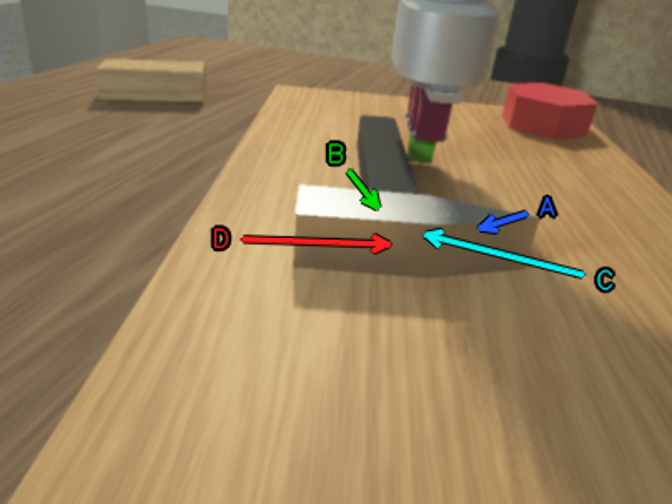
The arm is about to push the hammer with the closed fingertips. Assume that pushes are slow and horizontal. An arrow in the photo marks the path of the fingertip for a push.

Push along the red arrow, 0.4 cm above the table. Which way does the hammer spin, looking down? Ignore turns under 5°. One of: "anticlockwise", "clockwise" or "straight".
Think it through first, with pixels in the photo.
The push goes from [244, 239] to [387, 244].
In the photo, it goes mostly right.
The center of mass is at [389, 226]. Projected to the push's height, it's at [387, 244].
The push's line passes through the center of mass.
Pushing right, through the center of mass, slides it with almost no turn.
Answer: straight
